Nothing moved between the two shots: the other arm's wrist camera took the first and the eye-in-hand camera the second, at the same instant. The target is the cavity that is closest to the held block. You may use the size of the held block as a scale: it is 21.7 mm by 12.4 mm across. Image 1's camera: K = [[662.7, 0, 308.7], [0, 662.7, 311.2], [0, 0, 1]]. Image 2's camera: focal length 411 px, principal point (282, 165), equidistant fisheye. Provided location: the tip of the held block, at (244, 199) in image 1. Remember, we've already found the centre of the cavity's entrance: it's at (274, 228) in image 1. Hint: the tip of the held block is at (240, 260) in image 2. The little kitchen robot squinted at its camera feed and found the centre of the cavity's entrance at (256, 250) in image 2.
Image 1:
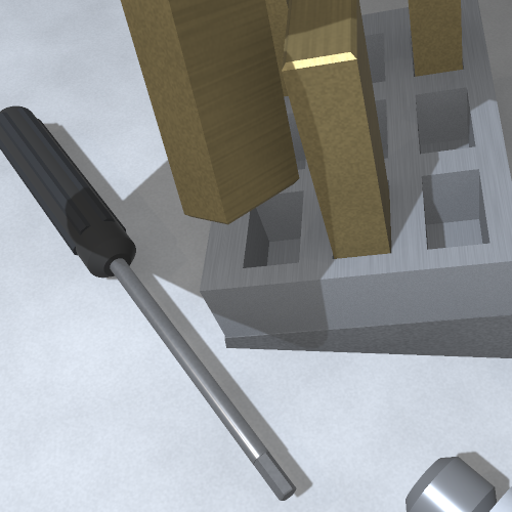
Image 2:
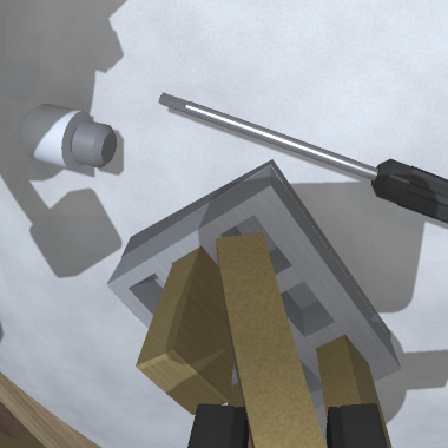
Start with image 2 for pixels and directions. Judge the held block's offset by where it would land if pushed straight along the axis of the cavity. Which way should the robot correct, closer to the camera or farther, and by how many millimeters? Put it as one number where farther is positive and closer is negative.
+7.5 mm
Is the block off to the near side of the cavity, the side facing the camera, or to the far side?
near
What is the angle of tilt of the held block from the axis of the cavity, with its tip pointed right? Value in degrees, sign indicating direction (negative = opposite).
-13
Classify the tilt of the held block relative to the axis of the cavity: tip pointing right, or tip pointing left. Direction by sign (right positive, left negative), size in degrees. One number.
-13
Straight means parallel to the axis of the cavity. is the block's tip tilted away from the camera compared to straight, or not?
no
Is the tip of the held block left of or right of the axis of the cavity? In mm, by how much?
left, 4.7 mm
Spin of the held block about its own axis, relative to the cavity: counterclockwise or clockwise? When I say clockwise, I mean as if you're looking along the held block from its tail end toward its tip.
clockwise
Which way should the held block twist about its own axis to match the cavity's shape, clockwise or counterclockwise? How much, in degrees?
counterclockwise, 32 deg
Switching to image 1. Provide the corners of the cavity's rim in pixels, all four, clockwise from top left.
(251, 197), (303, 190), (299, 262), (242, 268)
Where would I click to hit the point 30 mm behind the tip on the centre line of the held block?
(206, 47)
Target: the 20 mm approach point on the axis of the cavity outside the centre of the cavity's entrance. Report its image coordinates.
(250, 164)
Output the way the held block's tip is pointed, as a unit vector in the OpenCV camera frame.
[0.17, 0.83, 0.53]
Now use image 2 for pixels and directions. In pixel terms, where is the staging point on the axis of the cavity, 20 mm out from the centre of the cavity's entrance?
(255, 286)
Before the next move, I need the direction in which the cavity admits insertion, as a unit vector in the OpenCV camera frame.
[-0.04, -0.31, 0.95]
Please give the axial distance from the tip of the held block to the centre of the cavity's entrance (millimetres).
18.7 mm
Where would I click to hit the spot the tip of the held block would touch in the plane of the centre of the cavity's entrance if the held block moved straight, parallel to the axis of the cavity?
(243, 229)
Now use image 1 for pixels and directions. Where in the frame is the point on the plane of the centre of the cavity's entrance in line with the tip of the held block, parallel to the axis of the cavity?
(267, 257)
